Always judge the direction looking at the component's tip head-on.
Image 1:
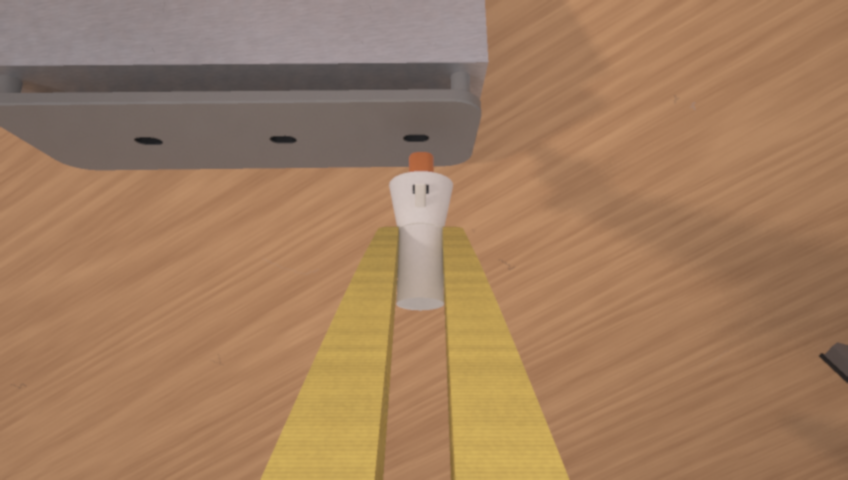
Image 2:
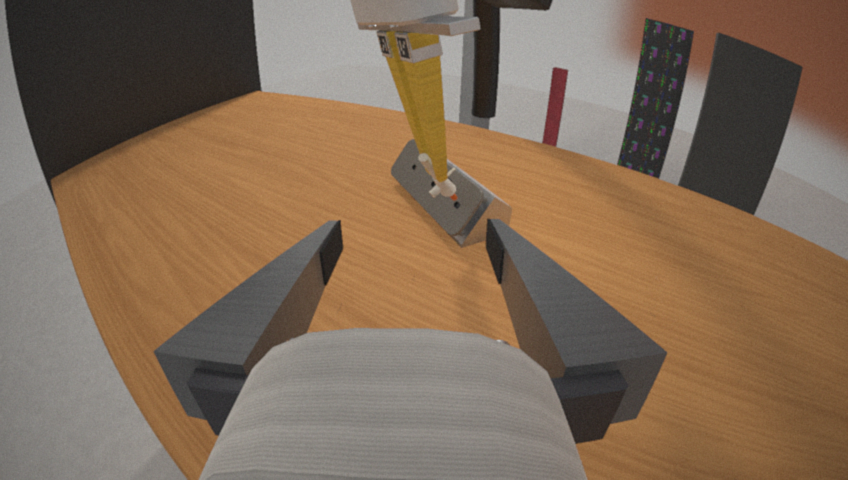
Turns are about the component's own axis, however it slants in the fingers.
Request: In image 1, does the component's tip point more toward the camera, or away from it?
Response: Away
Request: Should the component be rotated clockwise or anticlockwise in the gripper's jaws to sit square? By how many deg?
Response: 0°
